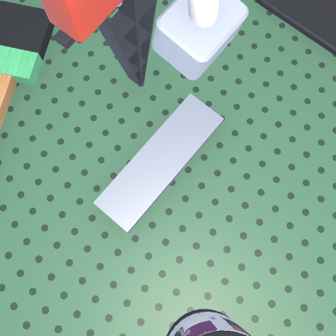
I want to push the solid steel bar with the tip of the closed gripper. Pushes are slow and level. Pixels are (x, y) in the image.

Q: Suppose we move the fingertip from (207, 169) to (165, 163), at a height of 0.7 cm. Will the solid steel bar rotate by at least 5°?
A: No.

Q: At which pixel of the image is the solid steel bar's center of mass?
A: (160, 161)

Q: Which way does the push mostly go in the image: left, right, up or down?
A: left
